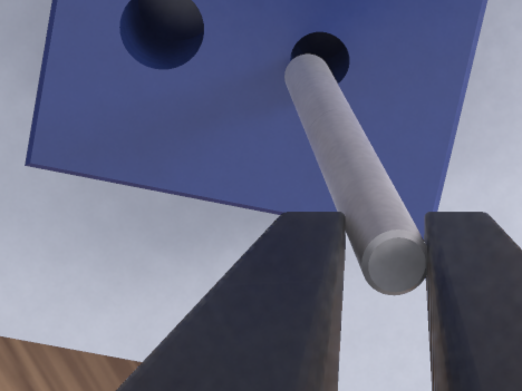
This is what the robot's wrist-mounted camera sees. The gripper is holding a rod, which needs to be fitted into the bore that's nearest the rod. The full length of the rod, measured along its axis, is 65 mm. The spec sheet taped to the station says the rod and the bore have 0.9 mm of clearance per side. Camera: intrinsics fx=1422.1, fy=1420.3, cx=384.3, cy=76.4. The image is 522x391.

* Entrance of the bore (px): (319, 60)
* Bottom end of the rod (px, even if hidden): (306, 75)
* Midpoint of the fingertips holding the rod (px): (384, 232)
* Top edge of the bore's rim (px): (319, 31)
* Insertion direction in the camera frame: [-0.03, -0.24, 0.97]
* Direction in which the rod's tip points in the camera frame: [-0.16, -0.23, 0.96]
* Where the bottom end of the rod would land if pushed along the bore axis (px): (306, 74)
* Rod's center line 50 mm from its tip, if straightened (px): (296, 206)
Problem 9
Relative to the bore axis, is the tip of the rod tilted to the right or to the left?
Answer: Left
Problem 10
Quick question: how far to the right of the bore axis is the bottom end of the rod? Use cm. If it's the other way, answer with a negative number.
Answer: -0.2
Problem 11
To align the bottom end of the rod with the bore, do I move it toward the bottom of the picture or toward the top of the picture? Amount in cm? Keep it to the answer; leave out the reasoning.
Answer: Up, 0.2 cm
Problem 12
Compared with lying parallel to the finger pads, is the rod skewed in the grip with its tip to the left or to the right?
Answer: Left
